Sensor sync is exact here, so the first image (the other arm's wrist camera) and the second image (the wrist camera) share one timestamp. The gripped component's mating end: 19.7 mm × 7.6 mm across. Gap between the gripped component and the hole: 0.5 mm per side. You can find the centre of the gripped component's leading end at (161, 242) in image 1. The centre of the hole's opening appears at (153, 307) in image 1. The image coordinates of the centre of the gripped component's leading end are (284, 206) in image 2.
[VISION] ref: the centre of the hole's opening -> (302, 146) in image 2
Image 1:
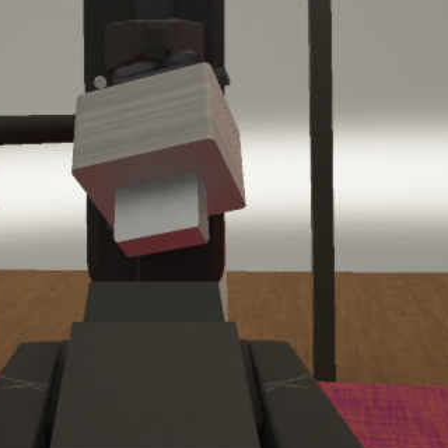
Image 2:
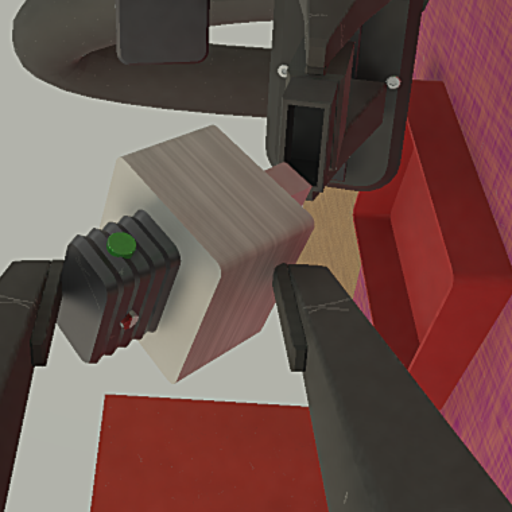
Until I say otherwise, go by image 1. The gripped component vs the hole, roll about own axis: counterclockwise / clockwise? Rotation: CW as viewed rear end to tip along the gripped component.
Clockwise

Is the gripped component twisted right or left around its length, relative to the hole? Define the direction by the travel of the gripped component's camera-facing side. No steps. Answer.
Left

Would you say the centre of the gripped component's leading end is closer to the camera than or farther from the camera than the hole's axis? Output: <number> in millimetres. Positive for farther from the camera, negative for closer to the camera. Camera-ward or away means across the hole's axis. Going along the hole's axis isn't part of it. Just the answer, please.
0

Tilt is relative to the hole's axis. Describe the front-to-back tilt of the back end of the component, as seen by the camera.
Leaning toward the camera

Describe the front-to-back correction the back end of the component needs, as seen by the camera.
Leaning away from the camera

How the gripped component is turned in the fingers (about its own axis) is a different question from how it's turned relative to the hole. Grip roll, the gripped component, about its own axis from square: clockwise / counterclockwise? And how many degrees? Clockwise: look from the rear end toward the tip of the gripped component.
20 degrees clockwise
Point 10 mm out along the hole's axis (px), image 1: (153, 281)
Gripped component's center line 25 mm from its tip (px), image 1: (160, 153)
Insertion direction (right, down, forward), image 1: [-0.01, 0.37, -0.93]
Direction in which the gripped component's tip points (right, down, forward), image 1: [-0.01, 0.81, -0.59]
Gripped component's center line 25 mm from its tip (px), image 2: (194, 249)
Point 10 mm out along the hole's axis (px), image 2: (296, 163)
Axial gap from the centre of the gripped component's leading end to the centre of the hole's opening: 27 mm
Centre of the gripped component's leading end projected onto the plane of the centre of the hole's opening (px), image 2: (302, 153)
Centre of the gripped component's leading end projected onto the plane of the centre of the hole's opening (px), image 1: (163, 307)

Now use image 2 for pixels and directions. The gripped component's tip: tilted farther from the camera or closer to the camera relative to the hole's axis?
Closer
